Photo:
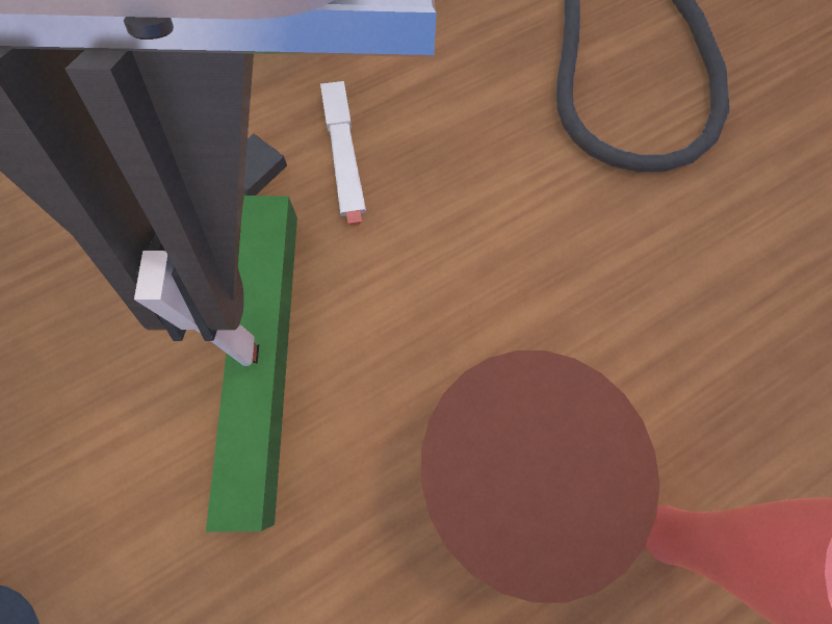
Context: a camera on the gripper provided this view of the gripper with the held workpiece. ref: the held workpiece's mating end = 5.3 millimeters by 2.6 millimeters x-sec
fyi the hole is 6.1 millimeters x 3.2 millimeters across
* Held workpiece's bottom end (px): (252, 353)
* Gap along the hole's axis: 0.8 mm

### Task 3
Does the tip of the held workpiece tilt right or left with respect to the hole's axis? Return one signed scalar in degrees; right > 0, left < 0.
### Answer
0.0
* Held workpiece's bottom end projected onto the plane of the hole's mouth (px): (253, 354)
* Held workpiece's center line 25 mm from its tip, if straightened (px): (225, 332)
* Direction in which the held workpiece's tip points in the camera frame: [-0.04, 0.31, 0.95]
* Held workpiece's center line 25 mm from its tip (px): (225, 332)
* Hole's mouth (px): (253, 354)

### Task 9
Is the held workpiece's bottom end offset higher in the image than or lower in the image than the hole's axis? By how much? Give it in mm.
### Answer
0.0 mm
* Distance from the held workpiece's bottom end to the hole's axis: 0.0 mm
